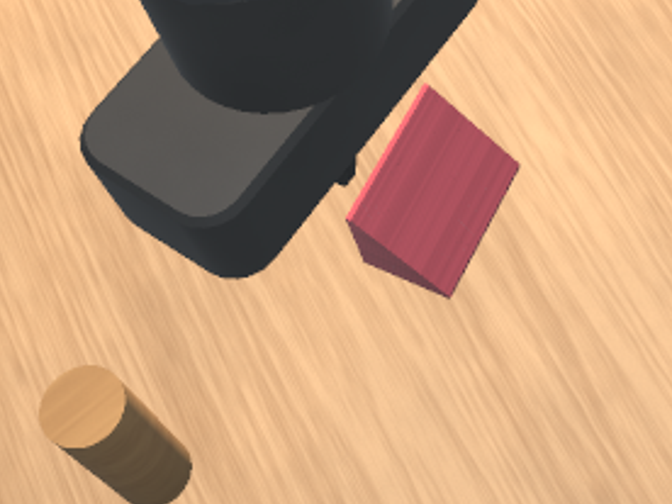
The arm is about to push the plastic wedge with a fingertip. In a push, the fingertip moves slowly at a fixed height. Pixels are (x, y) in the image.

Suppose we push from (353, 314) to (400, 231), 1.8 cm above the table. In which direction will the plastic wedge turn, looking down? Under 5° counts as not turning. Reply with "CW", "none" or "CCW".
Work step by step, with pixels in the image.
In the image, it goes mostly up.
The center of mass is at (426, 193). Projected to the push's height, it's at (425, 188).
The push's line passes through the center of mass.
Pushing up, through the center of mass, slides it with almost no turn.
Answer: none
